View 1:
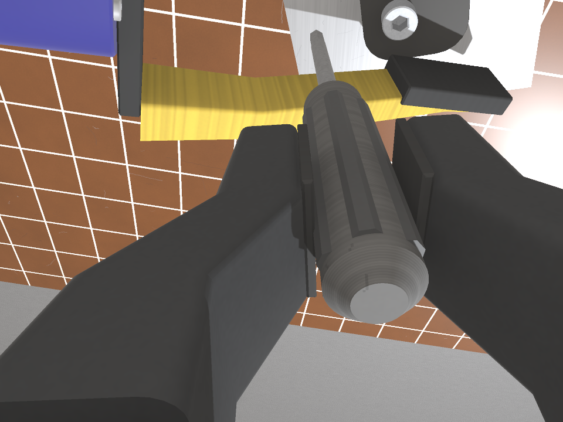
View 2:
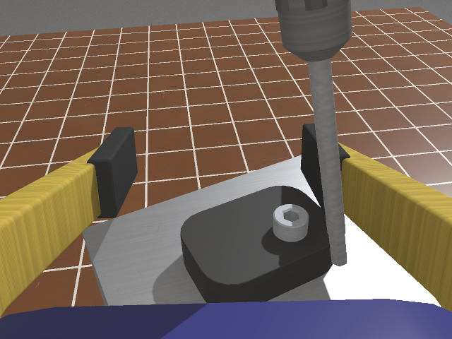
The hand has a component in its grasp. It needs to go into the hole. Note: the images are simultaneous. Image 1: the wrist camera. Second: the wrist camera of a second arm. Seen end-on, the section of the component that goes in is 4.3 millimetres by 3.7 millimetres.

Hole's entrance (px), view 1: [400, 24]
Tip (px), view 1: [316, 36]
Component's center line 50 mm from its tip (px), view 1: [330, 96]
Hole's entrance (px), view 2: [291, 214]
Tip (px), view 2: [339, 261]
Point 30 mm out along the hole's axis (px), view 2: [297, 130]
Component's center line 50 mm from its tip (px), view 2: [320, 76]
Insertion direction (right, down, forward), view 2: [0.03, 0.81, 0.59]
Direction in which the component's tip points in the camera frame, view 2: [0.21, 0.82, 0.53]
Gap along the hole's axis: 0.0058 m
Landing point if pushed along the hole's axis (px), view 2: [336, 276]
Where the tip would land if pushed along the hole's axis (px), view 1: [316, 28]
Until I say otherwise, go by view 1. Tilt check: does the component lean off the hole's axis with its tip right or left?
Left
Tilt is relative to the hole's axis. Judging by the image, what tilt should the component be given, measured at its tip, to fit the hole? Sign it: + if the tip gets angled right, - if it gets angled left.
7°
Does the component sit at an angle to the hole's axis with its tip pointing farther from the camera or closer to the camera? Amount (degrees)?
Farther, 8°
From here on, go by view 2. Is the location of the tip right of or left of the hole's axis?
Right
